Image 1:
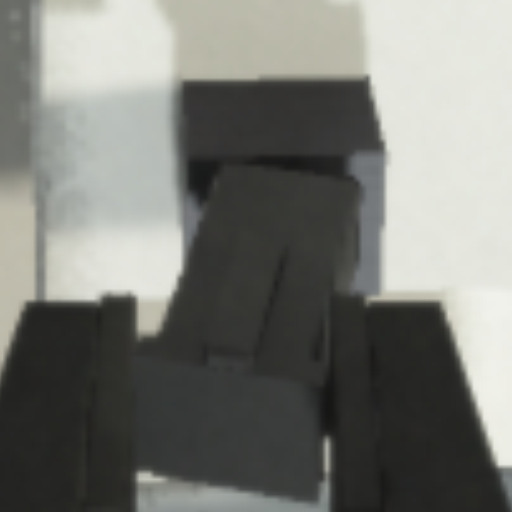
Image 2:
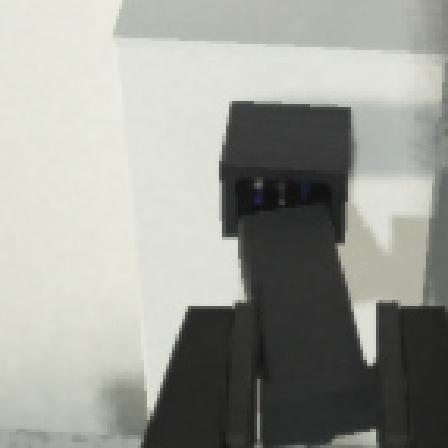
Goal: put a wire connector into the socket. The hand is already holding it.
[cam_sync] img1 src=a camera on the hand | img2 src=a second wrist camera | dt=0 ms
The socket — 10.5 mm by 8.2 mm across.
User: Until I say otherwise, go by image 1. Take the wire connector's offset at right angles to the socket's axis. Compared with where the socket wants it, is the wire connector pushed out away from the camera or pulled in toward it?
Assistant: Pulled in

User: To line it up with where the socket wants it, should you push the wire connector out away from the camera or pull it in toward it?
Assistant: Push out

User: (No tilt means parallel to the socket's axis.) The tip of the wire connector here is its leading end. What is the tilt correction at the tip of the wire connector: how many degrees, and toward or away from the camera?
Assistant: 4° toward the camera

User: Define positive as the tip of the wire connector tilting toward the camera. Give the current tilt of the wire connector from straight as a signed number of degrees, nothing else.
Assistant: -4

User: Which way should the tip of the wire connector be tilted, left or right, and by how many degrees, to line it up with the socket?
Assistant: Left, 15 degrees

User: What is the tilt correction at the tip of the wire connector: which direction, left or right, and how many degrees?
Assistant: Left, 15°

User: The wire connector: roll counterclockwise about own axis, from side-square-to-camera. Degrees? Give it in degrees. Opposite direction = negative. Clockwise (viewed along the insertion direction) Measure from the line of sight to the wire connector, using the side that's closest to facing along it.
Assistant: 12
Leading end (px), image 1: [288, 216]
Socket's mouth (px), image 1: [285, 227]
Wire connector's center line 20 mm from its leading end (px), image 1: [228, 416]
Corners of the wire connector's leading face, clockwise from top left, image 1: [219, 158], [361, 178], [356, 275], [216, 253]
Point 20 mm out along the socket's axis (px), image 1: [315, 442]
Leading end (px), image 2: [282, 229]
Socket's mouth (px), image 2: [283, 206]
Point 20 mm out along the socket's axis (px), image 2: [265, 377]
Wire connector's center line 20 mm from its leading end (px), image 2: [319, 406]
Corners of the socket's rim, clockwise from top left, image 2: [235, 177], [331, 182], [330, 234], [236, 228]
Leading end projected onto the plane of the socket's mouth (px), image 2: [283, 218]
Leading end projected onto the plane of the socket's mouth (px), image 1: [286, 203]

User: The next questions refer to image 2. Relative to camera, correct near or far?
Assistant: Near

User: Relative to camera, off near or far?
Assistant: Far

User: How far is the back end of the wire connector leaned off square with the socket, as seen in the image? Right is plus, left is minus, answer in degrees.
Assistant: 15°

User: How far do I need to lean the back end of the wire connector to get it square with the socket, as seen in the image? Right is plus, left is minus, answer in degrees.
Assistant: -15°
